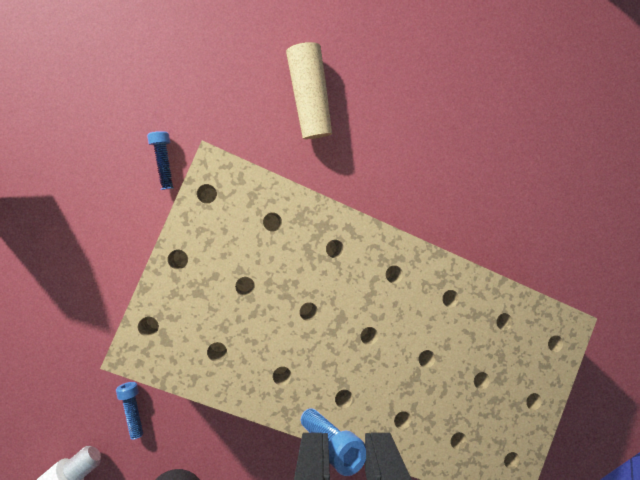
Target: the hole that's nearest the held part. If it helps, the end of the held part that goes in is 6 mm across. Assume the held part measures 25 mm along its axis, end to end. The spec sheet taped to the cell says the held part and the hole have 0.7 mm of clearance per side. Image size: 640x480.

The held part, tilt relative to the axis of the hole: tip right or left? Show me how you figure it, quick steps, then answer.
Tip at [309, 418]
20 mm back along its center line: [341, 448]
If it were straight, that would be at [321, 451]
The difference has a component of 20.5 px right
At about 4.01 px/mm, that's 20.5 / 4.01 = 5.1 mm
Its back end leans asin(5.1 / 20) = 15° that way, so its tip points left
So: left

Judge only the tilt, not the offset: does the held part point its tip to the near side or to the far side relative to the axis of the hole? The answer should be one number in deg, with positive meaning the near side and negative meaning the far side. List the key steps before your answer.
Tip at [309, 418]
20 mm back along its center line: [341, 448]
If it were straight, that would be at [321, 451]
The difference has a component of 6.7 px to the far side
At about 3.86 px/mm, that's 6.7 / 3.86 = 1.7 mm
Its back end leans asin(1.7 / 20) = 5° that way, so its tip points to the near side
So: 5

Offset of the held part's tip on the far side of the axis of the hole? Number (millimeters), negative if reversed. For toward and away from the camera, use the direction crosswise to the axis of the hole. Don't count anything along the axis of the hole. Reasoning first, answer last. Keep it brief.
Tip at [309, 418], hole at [282, 376]
Gap along the axis ≈ 38.6 mm
Pushed straight in, it lands at [294, 376]
Its miss has a component of 4.9 px to the far side
Scale that way ≈ 2.56 px/mm
Offset = 4.9 / 2.56 = 1.9 mm
So: 1.9

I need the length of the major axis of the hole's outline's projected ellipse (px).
20 px

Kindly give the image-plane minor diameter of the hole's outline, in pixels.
18 px

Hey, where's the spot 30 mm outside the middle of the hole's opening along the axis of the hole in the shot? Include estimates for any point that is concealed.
[290, 406]

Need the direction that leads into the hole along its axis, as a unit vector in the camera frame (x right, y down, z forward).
[-0.17, 0.00, 0.98]

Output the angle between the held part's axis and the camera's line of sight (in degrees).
33°

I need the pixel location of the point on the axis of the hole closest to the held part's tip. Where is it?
[293, 417]
